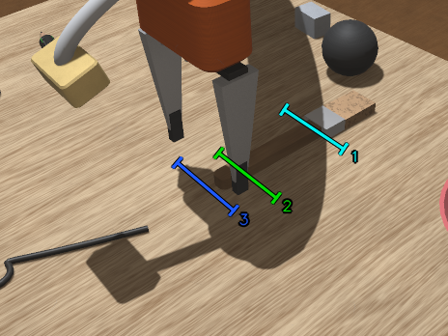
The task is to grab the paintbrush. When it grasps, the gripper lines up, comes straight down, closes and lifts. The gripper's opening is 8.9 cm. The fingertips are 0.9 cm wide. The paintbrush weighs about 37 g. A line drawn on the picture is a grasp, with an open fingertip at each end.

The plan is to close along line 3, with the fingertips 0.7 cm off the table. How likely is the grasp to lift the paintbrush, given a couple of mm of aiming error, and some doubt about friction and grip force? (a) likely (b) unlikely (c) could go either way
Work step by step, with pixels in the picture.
Open fingertips: [177, 162] and [233, 210]
Way in: clear.
Between the pads: nothing. They close 0.7 cm to the side of it.
Answer: b
